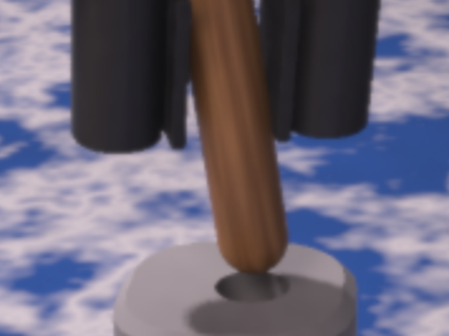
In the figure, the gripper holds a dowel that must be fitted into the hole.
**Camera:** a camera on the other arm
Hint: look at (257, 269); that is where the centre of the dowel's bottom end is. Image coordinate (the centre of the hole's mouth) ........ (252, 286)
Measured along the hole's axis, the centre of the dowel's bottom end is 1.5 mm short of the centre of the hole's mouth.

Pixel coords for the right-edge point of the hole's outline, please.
(290, 285)
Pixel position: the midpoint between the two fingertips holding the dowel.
(220, 126)
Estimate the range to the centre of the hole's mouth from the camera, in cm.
17.6 cm
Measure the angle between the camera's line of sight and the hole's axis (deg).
65°
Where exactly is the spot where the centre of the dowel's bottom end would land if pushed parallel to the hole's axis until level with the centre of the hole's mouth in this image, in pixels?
(258, 282)
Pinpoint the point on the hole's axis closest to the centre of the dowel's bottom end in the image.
(252, 273)
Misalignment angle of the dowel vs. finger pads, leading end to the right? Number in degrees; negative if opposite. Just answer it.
11
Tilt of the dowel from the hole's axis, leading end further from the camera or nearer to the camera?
Further
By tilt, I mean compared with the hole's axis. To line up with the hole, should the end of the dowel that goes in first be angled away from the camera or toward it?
toward
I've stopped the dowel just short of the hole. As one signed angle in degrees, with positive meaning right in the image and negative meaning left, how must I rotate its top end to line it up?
8°
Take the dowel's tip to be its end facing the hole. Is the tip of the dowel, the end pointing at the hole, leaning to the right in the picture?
Yes
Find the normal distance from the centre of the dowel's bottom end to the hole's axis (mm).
1.1 mm
